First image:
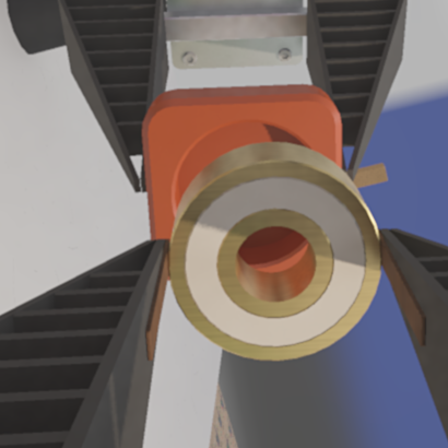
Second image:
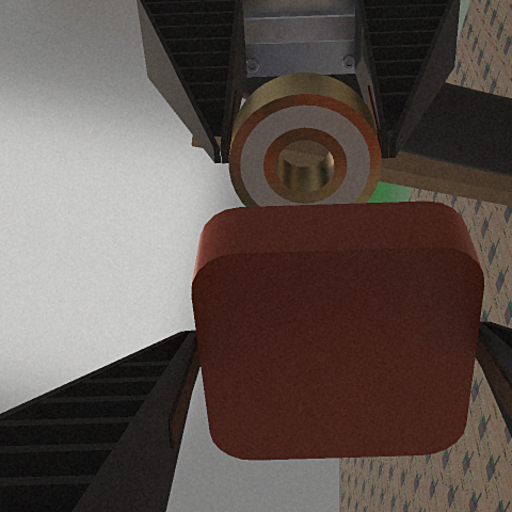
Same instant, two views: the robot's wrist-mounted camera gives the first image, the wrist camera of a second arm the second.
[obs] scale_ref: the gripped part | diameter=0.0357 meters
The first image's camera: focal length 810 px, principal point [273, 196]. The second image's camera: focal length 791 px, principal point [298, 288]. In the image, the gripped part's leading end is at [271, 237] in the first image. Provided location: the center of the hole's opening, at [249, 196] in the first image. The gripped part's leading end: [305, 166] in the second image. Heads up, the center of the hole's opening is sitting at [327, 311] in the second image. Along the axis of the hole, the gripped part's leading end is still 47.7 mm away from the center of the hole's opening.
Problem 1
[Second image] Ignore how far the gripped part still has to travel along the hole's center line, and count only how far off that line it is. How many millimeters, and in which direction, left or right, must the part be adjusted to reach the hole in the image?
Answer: 2.9 mm, right
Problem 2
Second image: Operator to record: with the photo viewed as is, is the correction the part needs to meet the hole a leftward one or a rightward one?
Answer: Rightward
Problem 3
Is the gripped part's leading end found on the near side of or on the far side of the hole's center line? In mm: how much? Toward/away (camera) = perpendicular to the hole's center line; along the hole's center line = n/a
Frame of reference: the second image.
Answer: Near side, 6.4 mm
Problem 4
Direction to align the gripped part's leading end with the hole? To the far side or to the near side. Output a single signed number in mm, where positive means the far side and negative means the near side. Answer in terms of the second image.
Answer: 6.4
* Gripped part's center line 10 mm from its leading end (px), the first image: [274, 257]
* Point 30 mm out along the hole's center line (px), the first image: [253, 238]
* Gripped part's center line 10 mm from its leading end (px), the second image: [304, 148]
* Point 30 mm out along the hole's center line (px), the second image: [321, 228]
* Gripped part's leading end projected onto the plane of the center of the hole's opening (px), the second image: [310, 284]
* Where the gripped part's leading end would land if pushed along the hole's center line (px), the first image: [261, 170]
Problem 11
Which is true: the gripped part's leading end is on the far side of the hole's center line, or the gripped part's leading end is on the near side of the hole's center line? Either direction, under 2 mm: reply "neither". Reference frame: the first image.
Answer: Near side
